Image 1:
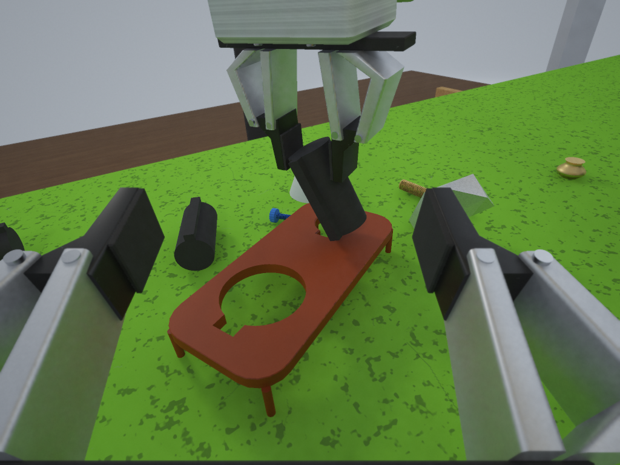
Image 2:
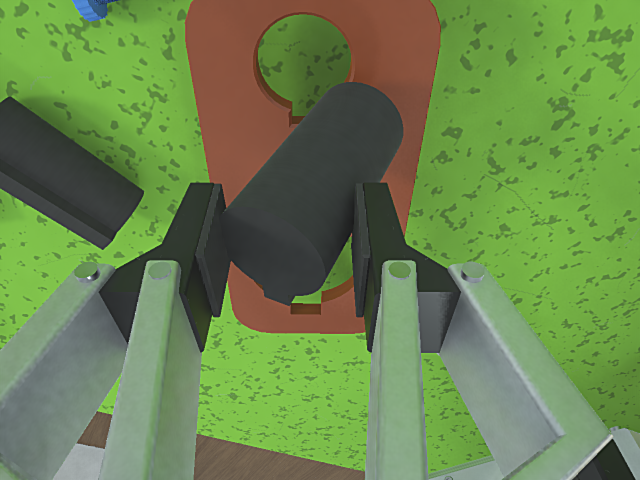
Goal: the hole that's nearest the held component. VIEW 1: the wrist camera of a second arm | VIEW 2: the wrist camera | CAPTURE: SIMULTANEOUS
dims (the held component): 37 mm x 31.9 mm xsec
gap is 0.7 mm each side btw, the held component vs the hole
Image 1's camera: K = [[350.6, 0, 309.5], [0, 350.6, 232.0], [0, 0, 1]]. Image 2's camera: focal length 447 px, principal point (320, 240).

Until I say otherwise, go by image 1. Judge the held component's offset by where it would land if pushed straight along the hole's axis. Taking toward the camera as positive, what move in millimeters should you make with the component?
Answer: -23 mm

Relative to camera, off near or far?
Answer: Near

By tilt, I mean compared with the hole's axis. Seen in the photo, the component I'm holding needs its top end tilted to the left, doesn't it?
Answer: No

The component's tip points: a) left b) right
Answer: b

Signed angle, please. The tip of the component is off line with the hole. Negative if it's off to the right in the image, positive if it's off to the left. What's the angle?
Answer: -25°

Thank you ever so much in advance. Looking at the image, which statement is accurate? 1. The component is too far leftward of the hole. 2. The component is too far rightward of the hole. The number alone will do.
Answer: 2

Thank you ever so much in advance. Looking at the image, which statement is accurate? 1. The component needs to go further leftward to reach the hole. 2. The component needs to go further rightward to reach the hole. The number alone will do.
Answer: 1

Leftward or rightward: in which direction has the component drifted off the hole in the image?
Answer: Rightward

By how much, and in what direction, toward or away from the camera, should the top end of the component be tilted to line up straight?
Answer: 6° toward the camera
